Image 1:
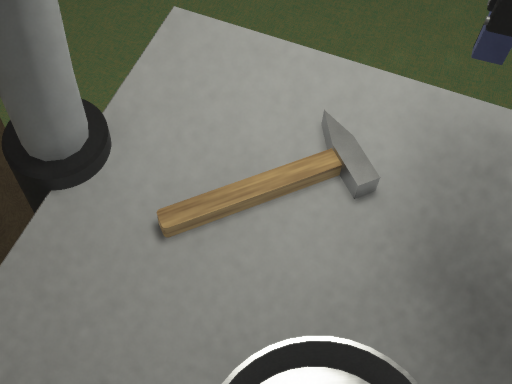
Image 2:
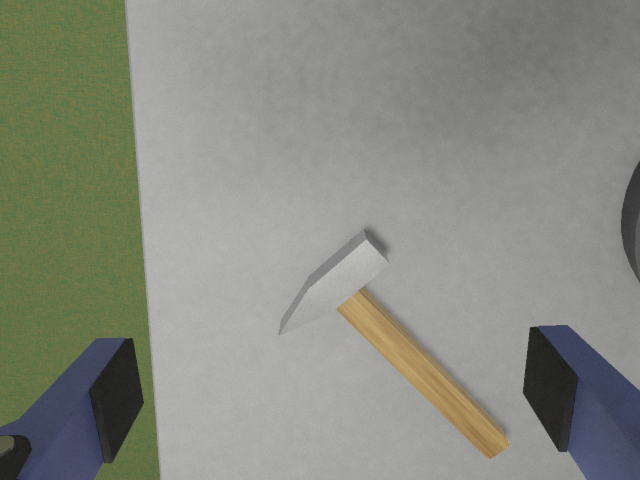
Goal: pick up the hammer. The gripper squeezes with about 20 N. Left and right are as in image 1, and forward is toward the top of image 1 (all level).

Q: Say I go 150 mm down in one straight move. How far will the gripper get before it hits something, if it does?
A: All the way
